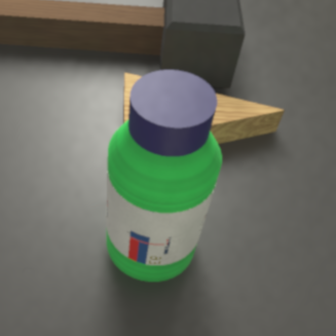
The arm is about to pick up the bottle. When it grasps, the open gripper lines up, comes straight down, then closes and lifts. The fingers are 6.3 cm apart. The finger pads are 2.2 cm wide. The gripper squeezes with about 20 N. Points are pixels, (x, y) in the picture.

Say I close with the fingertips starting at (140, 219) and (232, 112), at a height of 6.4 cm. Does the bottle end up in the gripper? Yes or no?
Yes
